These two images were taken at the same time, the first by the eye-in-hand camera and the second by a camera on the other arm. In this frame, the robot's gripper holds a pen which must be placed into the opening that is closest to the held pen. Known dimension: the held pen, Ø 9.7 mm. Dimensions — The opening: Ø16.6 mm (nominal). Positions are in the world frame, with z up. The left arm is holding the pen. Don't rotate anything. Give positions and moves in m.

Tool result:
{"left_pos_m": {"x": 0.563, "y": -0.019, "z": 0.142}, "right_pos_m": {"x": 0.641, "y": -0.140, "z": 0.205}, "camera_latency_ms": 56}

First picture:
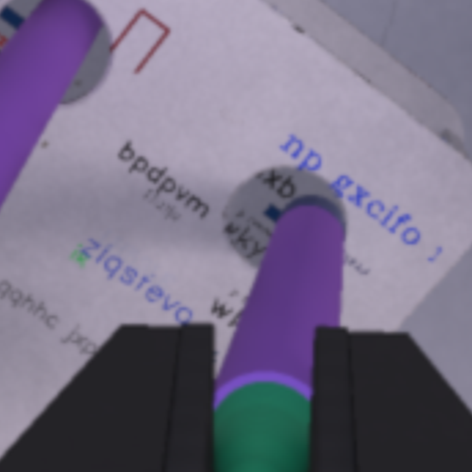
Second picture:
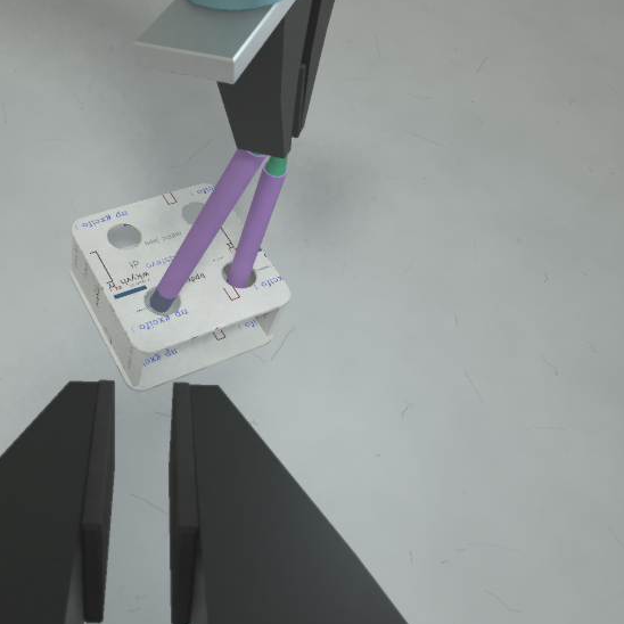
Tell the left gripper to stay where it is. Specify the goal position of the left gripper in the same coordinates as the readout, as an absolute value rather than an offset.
{"x": 0.563, "y": -0.019, "z": 0.142}
